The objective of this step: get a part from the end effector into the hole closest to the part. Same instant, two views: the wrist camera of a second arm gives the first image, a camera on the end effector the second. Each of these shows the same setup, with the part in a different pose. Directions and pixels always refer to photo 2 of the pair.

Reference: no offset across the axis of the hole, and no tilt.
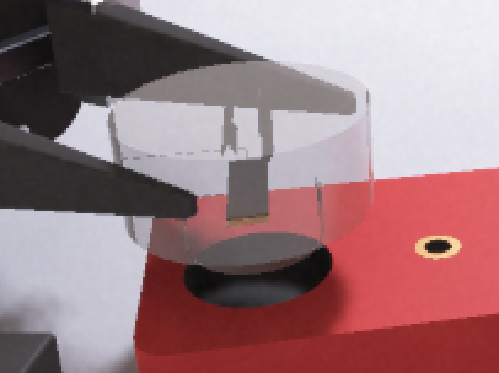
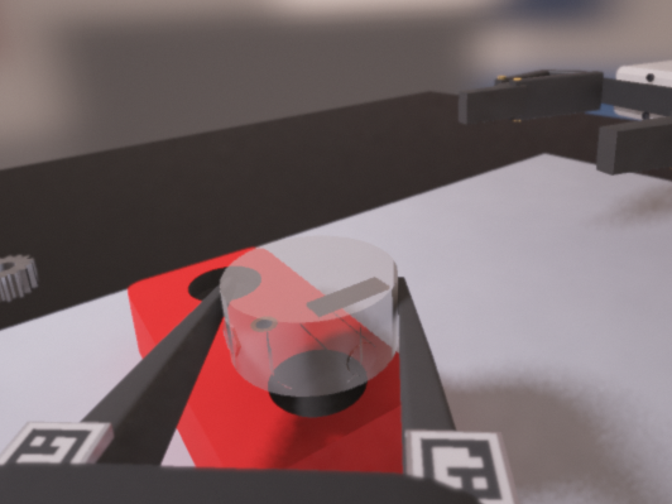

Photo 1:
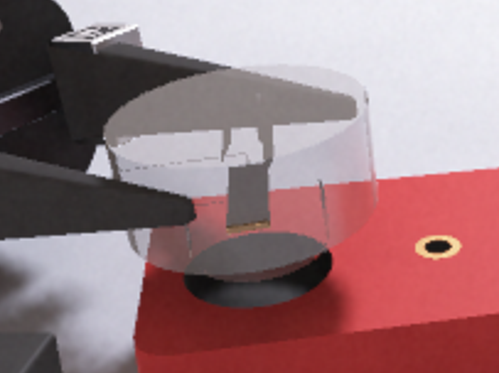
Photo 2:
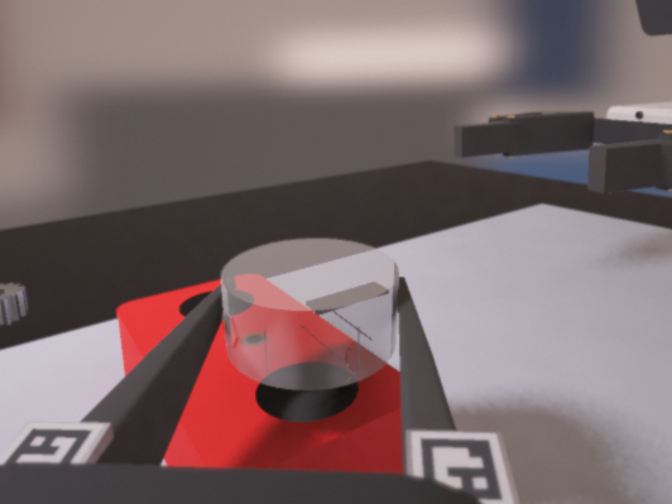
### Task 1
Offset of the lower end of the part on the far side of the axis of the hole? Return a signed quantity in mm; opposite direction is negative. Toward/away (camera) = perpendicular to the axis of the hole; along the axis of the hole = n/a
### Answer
+2.6
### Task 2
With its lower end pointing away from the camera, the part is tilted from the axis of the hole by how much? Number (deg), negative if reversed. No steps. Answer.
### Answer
+3
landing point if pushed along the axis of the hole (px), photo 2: (313, 384)
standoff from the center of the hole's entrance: 7.2 mm
